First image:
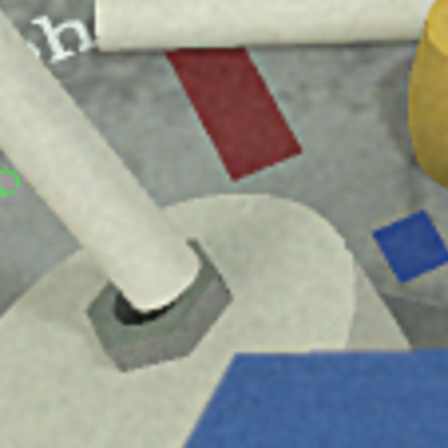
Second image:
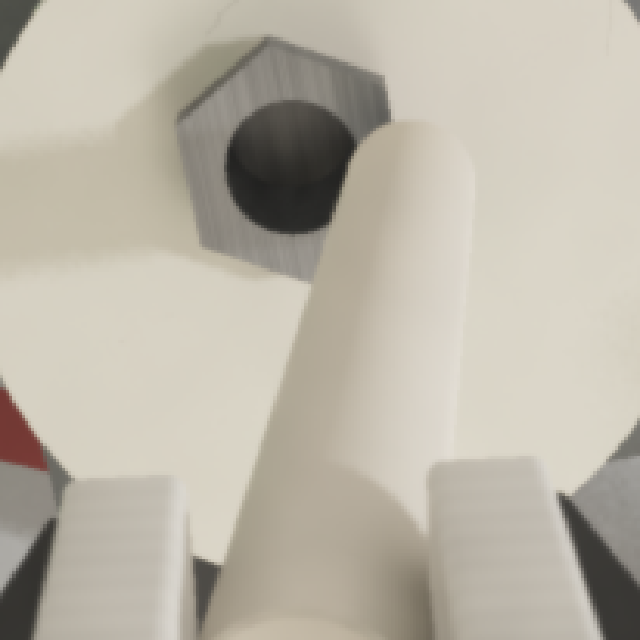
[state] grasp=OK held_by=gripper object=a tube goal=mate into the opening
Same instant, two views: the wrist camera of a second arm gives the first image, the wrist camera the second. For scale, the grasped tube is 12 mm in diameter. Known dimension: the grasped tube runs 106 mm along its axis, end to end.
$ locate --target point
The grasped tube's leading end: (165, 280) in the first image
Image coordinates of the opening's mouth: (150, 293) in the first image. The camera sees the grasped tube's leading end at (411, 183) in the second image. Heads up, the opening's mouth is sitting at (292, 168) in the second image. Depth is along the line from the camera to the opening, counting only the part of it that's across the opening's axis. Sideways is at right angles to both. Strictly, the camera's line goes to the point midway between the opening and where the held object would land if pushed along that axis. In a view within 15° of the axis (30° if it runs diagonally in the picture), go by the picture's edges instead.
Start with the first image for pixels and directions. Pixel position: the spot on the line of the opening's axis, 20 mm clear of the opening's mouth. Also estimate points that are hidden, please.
(85, 208)
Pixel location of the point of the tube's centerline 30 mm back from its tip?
(49, 139)
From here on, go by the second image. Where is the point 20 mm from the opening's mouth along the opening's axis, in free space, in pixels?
(295, 221)
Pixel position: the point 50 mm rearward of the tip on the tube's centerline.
(376, 354)
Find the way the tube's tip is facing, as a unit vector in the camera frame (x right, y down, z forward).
[0.06, -0.38, 0.92]
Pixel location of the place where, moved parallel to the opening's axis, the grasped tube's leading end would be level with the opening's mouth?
(406, 164)
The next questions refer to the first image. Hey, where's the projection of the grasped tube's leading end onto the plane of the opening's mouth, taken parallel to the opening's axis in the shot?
(190, 313)
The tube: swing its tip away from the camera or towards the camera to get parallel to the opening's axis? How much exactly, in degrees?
away, 6 degrees
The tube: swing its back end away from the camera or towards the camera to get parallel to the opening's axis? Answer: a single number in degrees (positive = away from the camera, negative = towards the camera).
-6
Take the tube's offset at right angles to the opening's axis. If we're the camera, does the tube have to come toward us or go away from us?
away from us
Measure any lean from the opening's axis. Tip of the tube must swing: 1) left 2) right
1
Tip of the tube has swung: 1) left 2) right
2
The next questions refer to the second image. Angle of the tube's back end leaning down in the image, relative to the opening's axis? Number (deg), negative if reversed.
0
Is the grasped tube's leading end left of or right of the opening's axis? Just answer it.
right
